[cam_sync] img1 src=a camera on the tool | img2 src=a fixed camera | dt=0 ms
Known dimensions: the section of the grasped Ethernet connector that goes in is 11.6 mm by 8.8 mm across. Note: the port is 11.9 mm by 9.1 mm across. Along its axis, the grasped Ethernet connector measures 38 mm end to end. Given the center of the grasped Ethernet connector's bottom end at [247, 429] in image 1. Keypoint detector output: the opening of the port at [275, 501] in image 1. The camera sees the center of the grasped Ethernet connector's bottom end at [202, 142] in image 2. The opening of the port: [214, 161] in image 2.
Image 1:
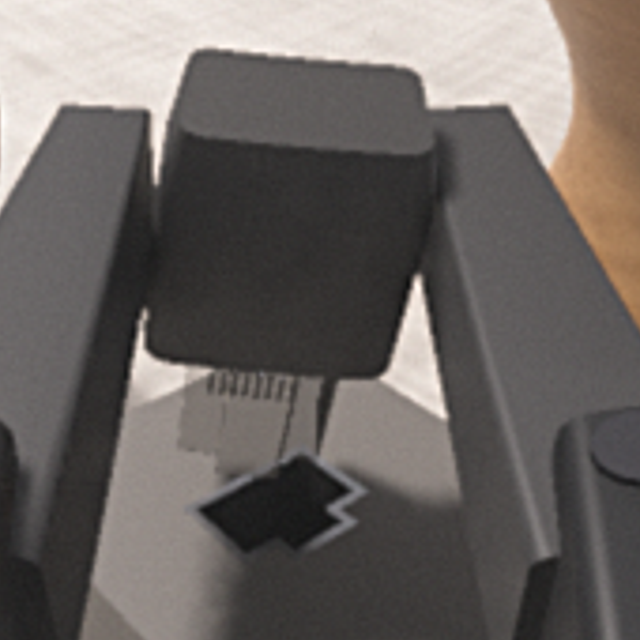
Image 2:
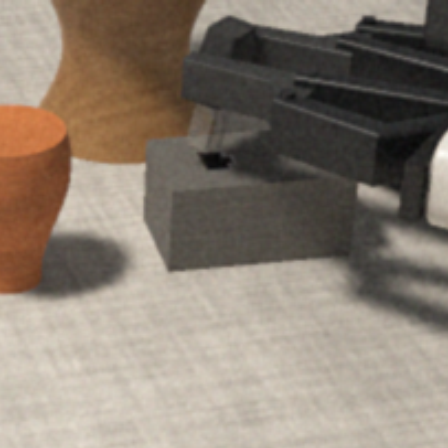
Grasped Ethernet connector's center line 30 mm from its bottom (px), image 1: [291, 188]
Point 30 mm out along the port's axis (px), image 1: [276, 246]
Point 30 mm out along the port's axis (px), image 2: [220, 70]
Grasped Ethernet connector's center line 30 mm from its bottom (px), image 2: [225, 51]
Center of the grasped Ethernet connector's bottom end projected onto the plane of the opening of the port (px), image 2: [201, 161]
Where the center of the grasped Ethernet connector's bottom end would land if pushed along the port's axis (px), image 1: [248, 474]
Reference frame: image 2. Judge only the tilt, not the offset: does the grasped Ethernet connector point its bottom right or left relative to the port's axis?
Left
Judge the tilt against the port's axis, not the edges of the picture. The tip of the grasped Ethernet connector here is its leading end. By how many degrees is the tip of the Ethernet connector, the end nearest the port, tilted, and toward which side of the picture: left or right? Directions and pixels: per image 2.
10° to the left
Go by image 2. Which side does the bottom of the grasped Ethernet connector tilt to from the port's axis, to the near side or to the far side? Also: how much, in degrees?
Near side, 3°
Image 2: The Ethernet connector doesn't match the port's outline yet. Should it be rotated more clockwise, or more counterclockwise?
It should be rotated more counterclockwise.
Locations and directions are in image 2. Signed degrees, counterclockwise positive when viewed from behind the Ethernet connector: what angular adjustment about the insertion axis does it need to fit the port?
+40
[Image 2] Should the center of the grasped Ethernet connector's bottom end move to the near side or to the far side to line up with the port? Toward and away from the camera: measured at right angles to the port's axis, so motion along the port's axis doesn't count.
Far side
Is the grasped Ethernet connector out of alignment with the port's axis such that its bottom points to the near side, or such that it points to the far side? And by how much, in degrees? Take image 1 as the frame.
Far side, 8°
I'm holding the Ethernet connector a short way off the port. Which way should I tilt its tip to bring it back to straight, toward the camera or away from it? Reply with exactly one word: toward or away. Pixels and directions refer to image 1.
toward
